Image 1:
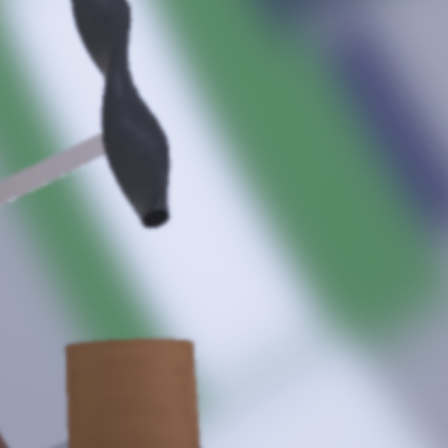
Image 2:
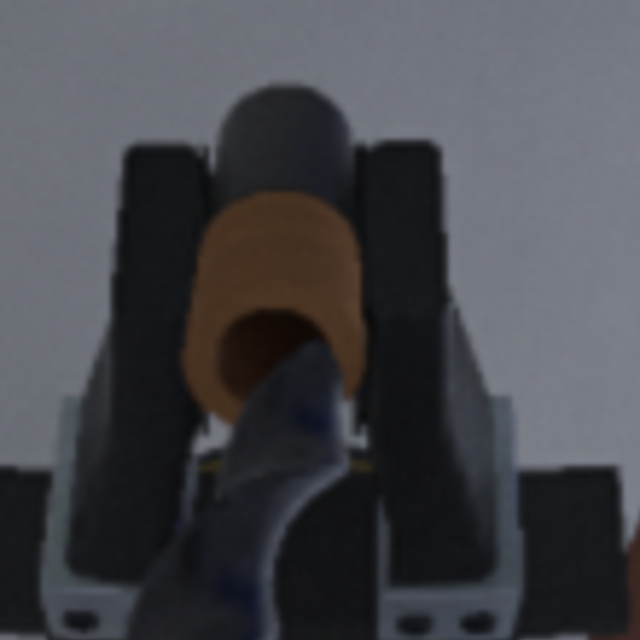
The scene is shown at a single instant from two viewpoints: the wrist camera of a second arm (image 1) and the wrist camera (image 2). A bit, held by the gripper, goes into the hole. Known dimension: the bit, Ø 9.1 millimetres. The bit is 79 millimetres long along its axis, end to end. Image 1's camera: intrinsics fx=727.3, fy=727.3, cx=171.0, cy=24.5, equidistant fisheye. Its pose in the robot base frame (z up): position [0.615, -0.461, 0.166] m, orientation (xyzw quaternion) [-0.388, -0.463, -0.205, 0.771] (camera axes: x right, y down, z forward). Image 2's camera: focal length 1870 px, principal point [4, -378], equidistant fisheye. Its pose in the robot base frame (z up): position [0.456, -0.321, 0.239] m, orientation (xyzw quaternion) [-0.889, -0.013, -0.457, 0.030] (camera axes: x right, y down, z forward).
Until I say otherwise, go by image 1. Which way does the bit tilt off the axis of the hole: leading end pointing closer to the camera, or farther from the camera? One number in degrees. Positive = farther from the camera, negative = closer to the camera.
-1
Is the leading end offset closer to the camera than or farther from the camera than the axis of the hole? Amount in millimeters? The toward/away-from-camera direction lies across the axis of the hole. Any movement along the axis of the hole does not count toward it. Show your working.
Image 1: leading end at [155, 219], hole at [129, 345]
Image 2: leading end at [317, 393], hole at [273, 359]
Let g be the gap along the axis, d the offset away from image 1's camera, and s the offset to the right in image 1
s ≈ 4.1 mm
In image 1 it looks 16.7 mm out along the axis: 1.0 g - 0.1 d = 16.7
In image 2 it looks 2.5 mm out along the axis: 0.45 g - 0.89 d - 0.09 s = 2.5
Solving: g = 17.2 mm, d = 5.5 mm
So: 5.5 mm farther
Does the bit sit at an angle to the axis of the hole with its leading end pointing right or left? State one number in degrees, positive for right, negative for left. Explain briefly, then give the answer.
Leading end at [155, 219]
30 mm back along its center line: [106, 32]
If it were straight, that would be at [146, 26]
The difference has a component of 39.8 px left
At about 6.61 px/mm, that's 39.8 / 6.61 = 6.0 mm
Its tail end leans asin(6.0 / 30) = 12° that way, so its leading end points right
So: 12
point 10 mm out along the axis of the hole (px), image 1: [126, 265]
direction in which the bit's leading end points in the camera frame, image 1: [0.26, 0.83, -0.50]
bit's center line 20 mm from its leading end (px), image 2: [254, 522]
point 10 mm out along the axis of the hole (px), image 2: [270, 413]
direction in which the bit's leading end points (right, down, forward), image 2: [0.36, -0.07, 0.93]
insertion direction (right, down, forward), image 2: [0.16, -0.07, 0.98]
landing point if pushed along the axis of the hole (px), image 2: [318, 299]
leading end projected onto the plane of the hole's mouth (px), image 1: [162, 348]
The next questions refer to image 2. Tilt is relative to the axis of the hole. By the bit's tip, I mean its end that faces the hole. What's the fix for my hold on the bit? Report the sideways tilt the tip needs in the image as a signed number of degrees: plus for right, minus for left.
-12°
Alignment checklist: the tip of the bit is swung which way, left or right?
right
